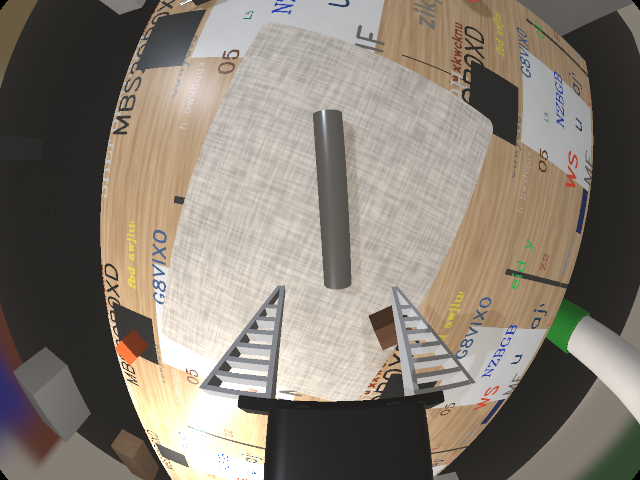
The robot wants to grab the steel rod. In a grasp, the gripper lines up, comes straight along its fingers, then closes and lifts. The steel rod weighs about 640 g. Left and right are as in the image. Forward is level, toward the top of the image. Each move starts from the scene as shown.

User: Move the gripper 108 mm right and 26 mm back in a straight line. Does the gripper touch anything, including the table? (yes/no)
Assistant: no

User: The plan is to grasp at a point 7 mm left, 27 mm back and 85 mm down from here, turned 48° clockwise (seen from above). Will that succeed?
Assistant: No.

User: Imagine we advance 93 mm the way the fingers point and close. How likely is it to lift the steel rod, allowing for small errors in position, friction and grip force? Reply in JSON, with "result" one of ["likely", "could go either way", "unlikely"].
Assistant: {"result": "likely"}

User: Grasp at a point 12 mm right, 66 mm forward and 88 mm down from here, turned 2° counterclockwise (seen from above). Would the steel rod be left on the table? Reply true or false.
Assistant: false

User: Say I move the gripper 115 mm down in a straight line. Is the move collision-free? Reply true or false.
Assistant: false

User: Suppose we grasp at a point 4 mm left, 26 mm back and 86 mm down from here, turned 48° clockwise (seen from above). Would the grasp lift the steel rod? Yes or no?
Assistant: No
